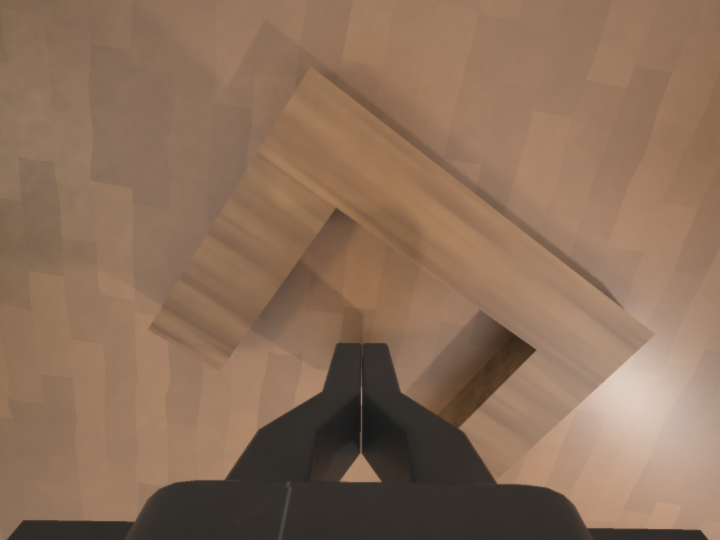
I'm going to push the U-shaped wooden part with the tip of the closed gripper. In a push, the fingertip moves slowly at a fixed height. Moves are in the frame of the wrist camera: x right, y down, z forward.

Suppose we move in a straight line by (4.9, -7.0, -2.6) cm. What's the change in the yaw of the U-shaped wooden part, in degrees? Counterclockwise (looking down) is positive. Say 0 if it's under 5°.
0

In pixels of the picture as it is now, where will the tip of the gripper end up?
(575, 97)

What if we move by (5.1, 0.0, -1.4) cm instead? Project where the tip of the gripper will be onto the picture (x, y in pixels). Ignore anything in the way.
(557, 385)

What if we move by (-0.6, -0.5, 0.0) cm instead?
(342, 357)
